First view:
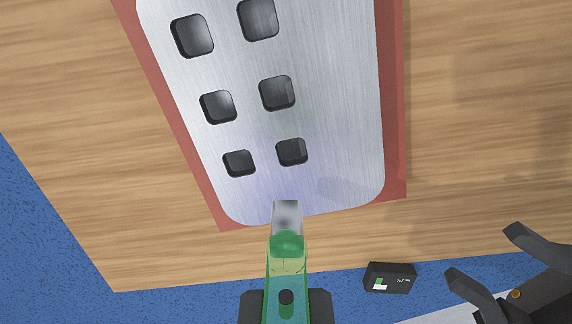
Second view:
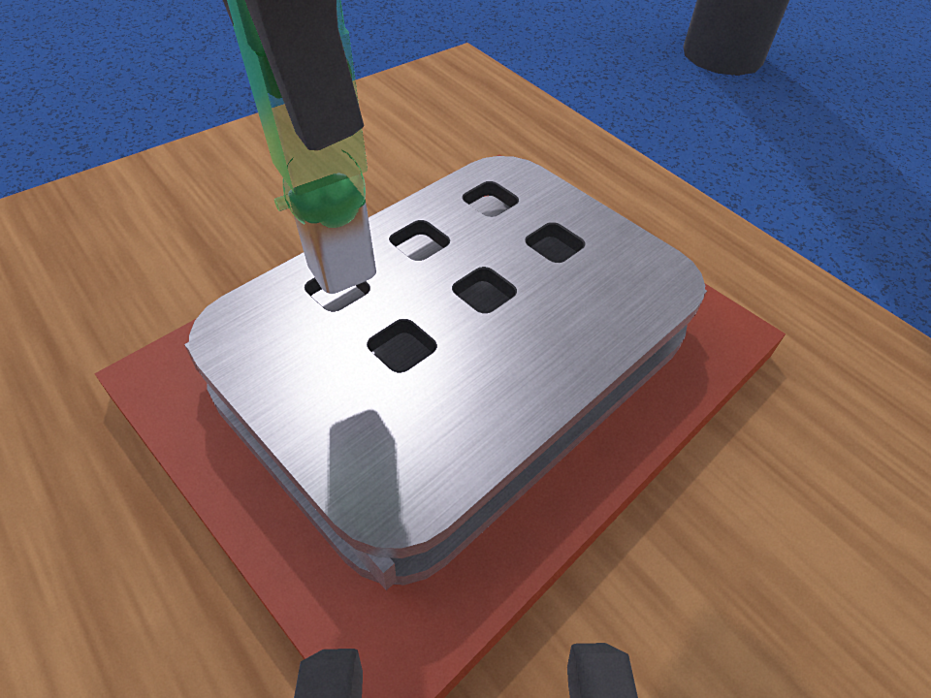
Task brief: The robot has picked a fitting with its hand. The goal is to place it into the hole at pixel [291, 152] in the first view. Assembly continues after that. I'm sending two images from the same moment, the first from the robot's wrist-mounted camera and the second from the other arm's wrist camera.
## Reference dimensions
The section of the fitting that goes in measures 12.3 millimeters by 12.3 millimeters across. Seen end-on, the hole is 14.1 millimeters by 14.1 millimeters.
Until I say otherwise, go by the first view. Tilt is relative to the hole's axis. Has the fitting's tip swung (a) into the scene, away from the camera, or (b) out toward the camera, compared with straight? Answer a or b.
b

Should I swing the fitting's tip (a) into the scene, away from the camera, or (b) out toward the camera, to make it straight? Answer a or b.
a

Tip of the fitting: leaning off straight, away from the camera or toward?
Toward

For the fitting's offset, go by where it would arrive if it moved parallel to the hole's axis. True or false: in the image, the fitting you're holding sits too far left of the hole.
True

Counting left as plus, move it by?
-3.3 mm

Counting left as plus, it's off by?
3.3 mm

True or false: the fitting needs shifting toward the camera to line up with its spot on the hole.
True

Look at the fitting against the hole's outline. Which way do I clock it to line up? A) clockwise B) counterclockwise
B

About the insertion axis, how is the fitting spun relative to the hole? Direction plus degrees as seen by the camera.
CW 13°

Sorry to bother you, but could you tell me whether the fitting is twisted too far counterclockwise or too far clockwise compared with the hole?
Clockwise
